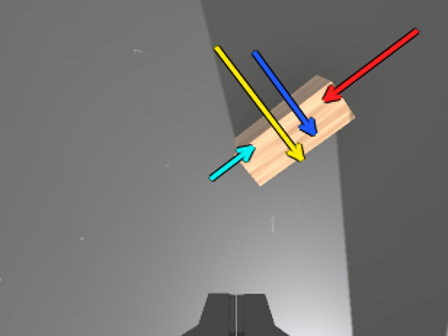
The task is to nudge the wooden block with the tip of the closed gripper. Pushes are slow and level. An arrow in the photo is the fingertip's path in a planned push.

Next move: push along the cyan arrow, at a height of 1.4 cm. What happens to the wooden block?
It slides along with almost no turn.
